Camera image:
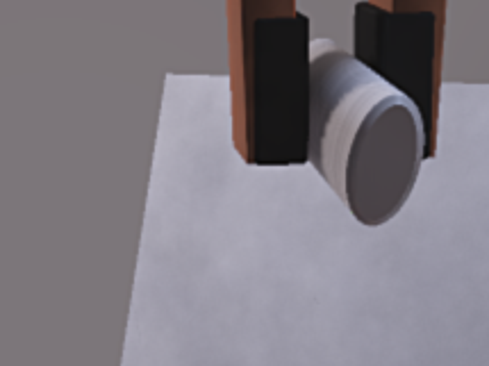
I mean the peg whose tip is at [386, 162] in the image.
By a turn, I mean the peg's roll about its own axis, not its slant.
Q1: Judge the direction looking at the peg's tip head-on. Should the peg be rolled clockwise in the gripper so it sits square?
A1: No

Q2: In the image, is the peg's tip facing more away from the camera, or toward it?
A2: Toward

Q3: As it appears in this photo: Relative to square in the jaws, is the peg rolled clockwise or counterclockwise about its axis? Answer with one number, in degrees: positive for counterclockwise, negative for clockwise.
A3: -12
